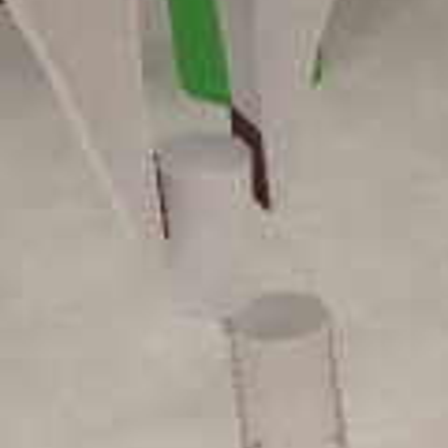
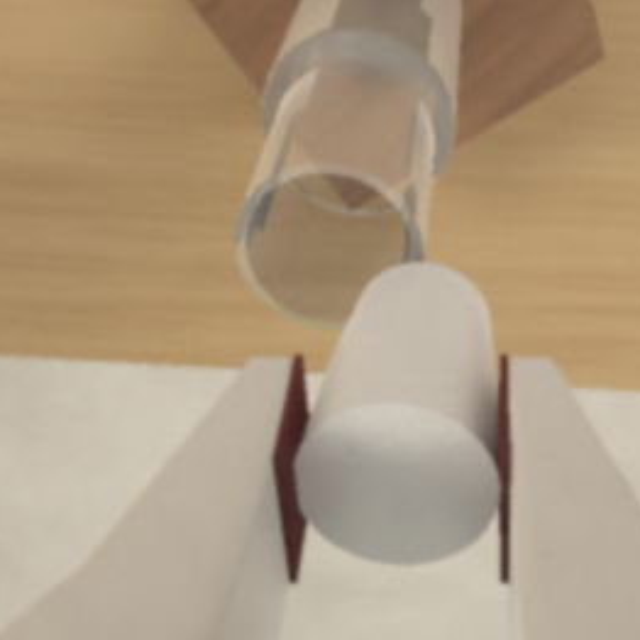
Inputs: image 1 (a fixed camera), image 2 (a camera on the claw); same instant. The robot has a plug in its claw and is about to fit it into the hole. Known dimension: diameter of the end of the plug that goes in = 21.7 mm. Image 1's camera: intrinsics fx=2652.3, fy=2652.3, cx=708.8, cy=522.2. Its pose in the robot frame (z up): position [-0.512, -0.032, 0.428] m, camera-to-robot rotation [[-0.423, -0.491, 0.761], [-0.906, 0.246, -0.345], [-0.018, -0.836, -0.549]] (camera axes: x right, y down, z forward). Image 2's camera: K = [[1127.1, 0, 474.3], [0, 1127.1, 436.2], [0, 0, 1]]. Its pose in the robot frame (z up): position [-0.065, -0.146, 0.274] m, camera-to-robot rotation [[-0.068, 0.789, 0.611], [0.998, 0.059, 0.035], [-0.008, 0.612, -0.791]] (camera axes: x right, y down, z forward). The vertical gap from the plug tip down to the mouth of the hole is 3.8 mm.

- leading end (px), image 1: [211, 299]
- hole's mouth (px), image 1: [278, 316]
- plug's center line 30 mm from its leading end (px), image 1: [200, 178]
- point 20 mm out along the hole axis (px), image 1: [269, 237]
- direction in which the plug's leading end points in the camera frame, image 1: [-0.03, 0.84, 0.55]
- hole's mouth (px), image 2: [329, 251]
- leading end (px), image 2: [423, 322]
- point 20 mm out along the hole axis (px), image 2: [311, 331]
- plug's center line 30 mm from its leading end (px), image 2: [401, 456]
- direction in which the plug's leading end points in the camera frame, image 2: [0.05, -0.59, 0.80]
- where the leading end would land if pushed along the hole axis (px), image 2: [424, 307]
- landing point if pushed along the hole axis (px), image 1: [213, 314]
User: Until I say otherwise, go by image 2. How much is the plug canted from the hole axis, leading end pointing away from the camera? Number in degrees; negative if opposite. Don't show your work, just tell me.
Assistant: 1
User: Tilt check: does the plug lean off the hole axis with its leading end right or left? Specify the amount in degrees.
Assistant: right, 2°
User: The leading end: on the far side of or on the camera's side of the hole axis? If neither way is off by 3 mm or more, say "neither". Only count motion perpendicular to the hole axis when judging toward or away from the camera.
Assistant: far side
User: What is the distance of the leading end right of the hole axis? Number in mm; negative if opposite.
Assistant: 13.8
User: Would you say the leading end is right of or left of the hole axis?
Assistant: right
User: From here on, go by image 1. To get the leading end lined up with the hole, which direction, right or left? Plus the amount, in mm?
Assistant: right, 14.5 mm
